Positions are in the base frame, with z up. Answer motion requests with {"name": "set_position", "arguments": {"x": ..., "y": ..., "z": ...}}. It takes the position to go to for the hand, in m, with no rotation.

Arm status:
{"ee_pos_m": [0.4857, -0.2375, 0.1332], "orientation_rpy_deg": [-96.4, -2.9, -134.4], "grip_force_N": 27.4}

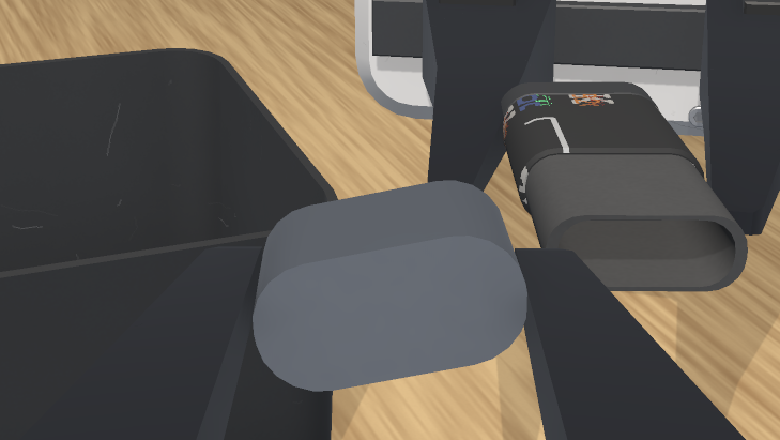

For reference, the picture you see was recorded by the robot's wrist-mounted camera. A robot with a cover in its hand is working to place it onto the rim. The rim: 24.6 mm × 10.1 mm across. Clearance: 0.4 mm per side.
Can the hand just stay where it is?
{"name": "set_position", "arguments": {"x": 0.4857, "y": -0.2375, "z": 0.1332}}
